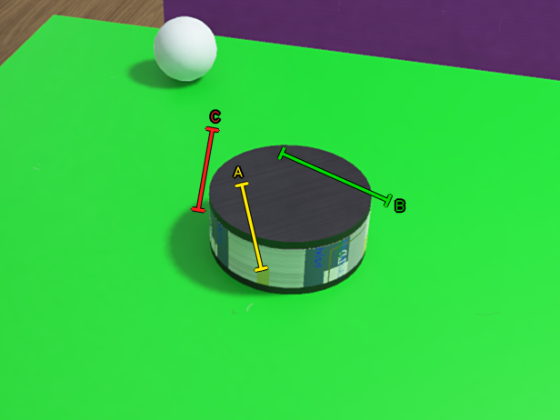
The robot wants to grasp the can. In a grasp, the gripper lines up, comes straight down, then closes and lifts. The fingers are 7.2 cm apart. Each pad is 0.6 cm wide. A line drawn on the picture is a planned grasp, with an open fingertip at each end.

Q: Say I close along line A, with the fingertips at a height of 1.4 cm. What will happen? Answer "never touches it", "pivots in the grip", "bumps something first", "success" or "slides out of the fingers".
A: bumps something first
